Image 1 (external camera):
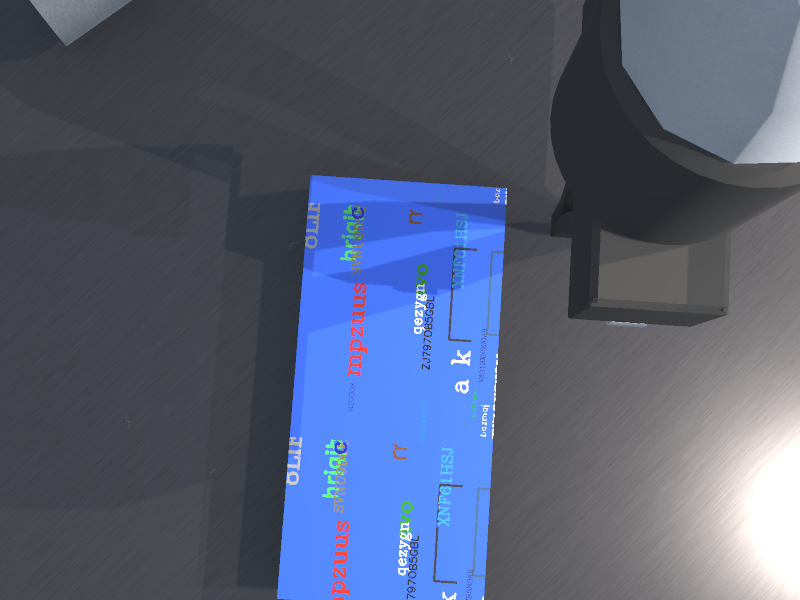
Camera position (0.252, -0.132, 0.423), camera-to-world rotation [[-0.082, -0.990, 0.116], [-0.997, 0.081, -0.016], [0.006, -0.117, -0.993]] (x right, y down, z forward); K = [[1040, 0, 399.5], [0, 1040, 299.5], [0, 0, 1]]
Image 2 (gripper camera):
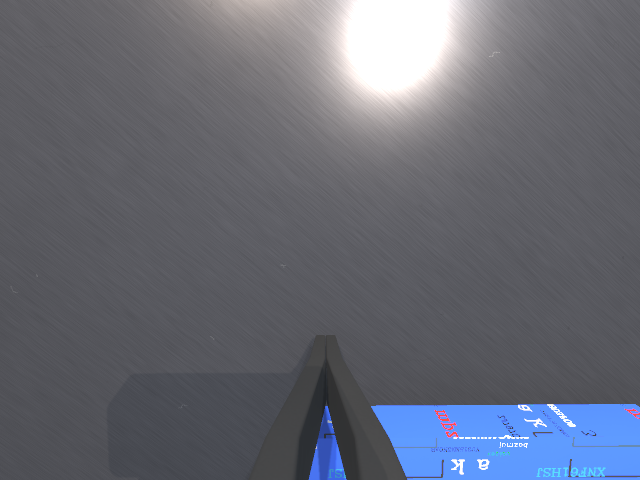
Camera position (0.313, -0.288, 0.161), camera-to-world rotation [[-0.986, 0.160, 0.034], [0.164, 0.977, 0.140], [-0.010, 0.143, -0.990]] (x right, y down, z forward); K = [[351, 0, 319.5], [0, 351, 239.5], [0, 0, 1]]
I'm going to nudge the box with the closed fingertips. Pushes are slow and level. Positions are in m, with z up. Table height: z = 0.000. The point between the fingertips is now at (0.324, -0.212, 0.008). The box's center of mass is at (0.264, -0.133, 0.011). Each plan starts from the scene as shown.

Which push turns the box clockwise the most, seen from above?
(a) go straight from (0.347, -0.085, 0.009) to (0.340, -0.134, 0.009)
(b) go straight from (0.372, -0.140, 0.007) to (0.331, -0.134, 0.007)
(a)

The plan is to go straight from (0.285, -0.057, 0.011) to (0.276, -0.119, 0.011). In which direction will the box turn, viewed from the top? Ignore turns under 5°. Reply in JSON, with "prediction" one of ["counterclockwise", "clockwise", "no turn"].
{"prediction": "clockwise"}

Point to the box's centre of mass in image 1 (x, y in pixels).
(394, 389)
